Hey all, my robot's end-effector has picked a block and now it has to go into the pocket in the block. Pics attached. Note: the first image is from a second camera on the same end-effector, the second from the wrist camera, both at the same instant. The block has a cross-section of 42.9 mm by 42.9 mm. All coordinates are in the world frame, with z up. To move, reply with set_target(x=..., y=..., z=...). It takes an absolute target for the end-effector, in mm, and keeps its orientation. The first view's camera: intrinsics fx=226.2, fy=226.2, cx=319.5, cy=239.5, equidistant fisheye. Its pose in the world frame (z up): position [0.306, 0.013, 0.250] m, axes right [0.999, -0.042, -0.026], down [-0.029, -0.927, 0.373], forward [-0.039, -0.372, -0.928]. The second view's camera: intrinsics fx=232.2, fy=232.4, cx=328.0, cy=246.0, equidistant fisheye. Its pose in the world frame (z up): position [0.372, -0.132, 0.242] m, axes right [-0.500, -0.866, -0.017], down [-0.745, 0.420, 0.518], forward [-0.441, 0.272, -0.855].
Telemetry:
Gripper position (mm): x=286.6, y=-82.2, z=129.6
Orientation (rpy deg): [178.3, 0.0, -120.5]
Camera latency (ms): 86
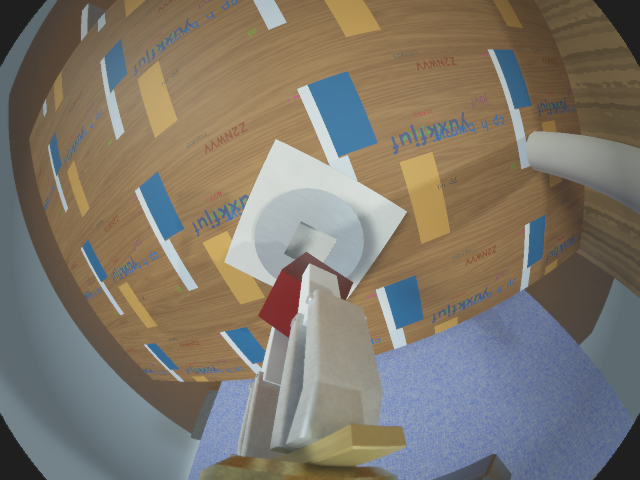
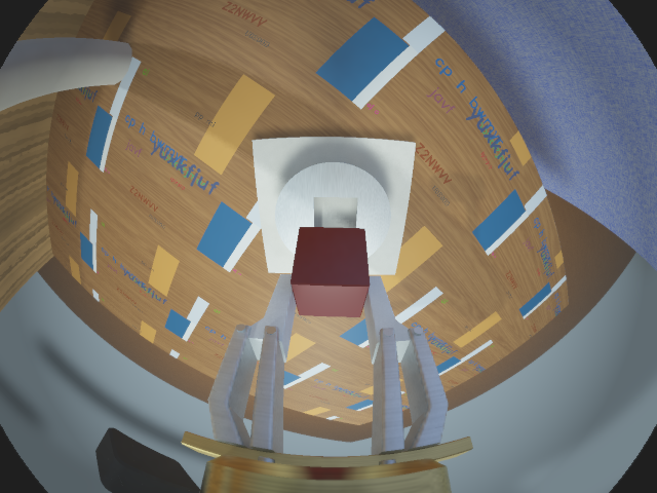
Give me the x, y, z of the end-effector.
x=286.6, y=-82.2, z=129.6
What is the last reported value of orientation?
[178.3, 0.0, -120.5]
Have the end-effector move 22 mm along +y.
set_target(x=286.6, y=-60.2, z=129.6)
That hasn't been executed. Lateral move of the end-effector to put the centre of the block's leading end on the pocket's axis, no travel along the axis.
set_target(x=276.2, y=-80.1, z=129.6)
